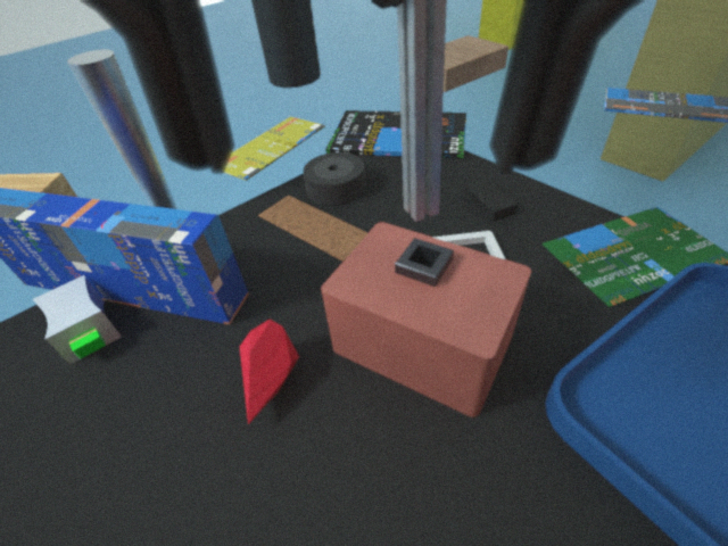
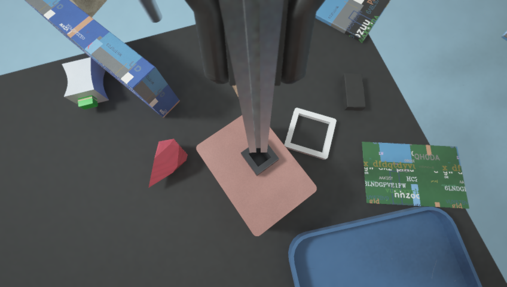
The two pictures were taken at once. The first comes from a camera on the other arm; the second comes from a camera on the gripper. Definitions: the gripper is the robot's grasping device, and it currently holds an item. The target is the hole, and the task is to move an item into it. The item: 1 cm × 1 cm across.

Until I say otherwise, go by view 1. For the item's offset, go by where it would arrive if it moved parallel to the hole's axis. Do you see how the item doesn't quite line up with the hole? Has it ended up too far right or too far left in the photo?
It's ended up too far left.
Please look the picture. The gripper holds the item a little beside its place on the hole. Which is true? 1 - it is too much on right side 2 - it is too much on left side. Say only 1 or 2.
2
